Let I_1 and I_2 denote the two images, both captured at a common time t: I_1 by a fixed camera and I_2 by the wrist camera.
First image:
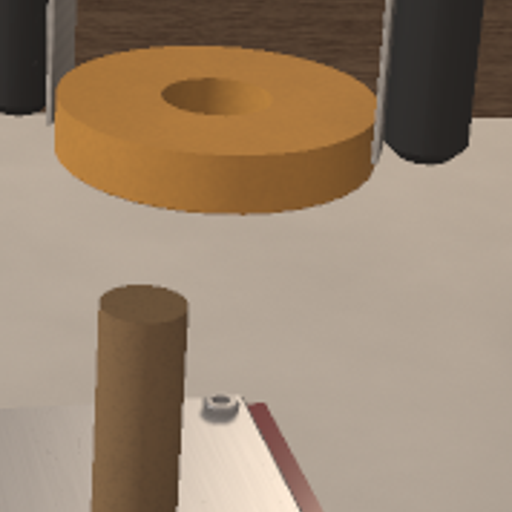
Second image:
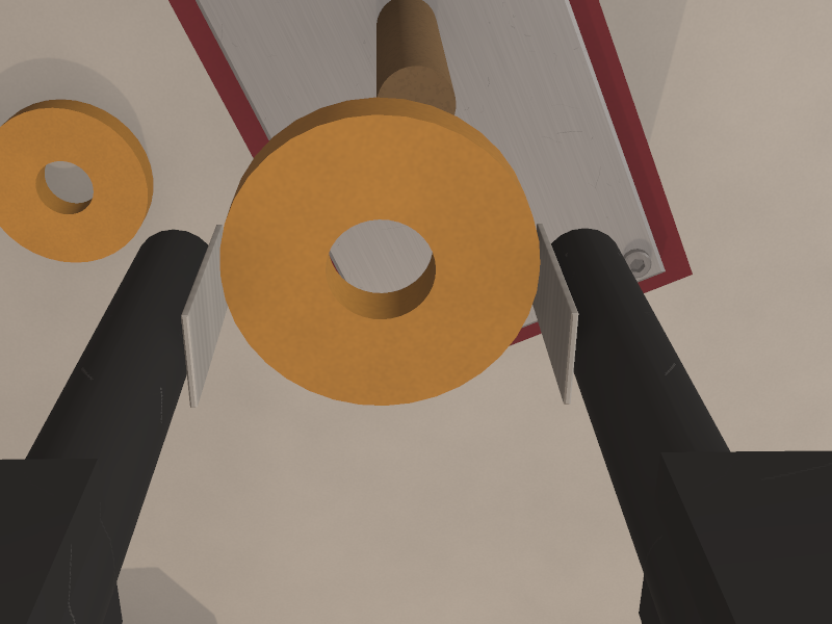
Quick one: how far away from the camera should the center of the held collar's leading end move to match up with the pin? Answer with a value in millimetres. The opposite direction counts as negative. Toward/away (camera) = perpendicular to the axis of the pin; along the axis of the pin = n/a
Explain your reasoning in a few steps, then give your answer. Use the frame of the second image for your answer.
The second image: leading end at (380, 246), pin at (416, 105)
The first image: leading end at (213, 153), pin at (143, 303)
Let g be the gap along the axis, d the offset away from the second image's camera, and s the offset to the right in the second image
s ≈ -6.4 mm
In the second image it looks 18.9 mm out along the axis: 0.28 g + 0.96 d + 0.07 s = 18.9
In the first image it looks 20.8 mm out along the axis: 0.9 g + 0.43 d + 0.06 s = 20.8
Solving: g = 16.2 mm, d = 15.4 mm
Final answer: -15.4
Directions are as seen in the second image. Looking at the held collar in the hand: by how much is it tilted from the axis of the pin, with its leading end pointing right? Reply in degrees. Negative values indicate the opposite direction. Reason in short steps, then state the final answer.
Leading end at (380, 246)
10 mm back along its center line: (380, 276)
If it were straight, that would be at (380, 276)
The difference has a component of 0.0 px right
At about 7.47 px/mm, that's 0.0 / 7.47 = 0.0 mm
Its tail end leans asin(0.0 / 10) = 0° that way
Final answer: 0
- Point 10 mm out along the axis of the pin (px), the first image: (147, 234)
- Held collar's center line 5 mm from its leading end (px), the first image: (215, 118)
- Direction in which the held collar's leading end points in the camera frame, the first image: [-0.02, 0.93, 0.37]
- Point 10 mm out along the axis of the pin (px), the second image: (418, 125)
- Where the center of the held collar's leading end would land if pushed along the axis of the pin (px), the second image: (380, 204)
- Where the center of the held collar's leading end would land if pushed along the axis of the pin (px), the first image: (207, 262)
